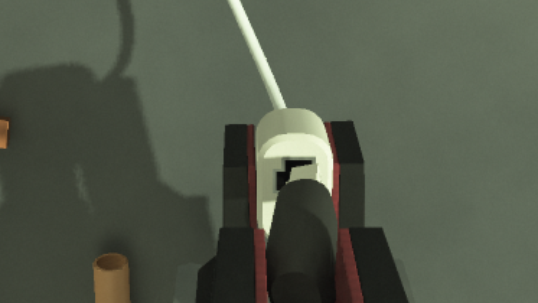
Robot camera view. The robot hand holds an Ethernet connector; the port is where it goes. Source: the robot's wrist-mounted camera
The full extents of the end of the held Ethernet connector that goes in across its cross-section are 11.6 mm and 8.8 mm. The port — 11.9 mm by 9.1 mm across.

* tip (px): (309, 186)
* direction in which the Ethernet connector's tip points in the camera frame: [0.14, -0.29, 0.95]
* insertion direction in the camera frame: [0.01, -0.34, 0.94]
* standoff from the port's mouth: 0.007 m
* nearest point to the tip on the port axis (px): (300, 192)
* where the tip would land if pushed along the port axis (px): (307, 175)
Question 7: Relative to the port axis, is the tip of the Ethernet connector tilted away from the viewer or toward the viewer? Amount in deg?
away, 4.0 degrees
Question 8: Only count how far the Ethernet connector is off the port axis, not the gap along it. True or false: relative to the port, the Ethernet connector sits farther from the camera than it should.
False
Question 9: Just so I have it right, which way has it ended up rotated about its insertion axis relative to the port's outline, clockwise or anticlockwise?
Anticlockwise
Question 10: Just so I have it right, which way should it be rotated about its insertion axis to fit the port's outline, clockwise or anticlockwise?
Clockwise
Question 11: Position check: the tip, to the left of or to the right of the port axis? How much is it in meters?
right, 0.003 m
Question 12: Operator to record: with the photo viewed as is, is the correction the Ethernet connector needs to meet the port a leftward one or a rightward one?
Leftward
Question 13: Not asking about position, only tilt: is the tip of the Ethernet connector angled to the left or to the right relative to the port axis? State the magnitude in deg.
right, 6.8 degrees
